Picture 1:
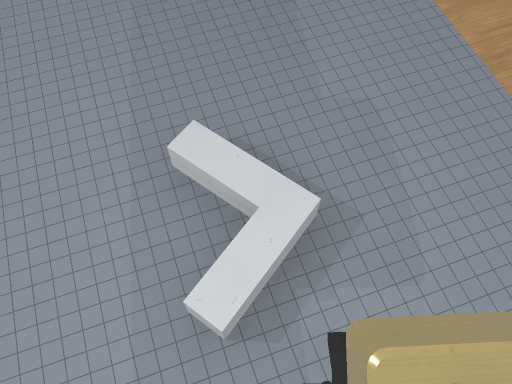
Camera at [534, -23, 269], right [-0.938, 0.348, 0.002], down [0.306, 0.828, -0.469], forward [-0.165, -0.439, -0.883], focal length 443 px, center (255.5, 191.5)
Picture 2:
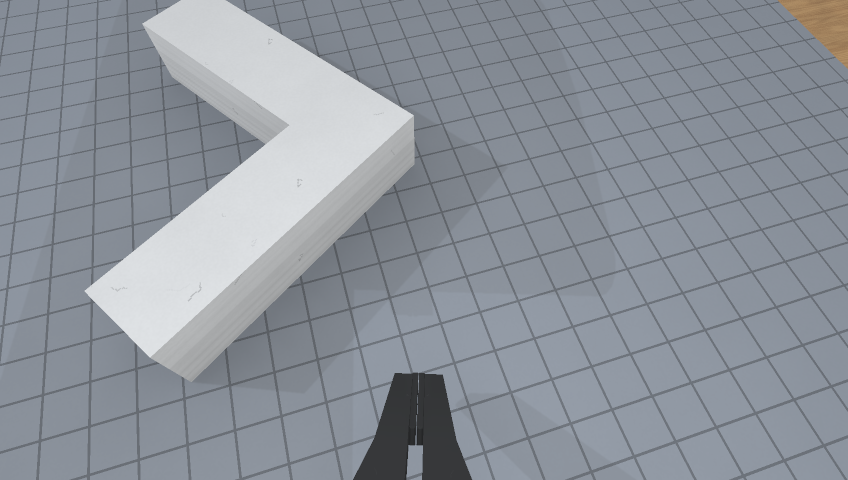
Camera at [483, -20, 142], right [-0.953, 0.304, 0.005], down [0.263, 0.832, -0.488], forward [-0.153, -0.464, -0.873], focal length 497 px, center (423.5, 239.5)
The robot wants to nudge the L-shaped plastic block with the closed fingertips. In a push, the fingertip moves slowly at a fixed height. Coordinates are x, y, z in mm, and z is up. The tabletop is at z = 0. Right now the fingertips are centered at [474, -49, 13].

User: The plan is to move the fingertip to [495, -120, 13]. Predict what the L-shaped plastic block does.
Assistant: It slides along with almost no turn.
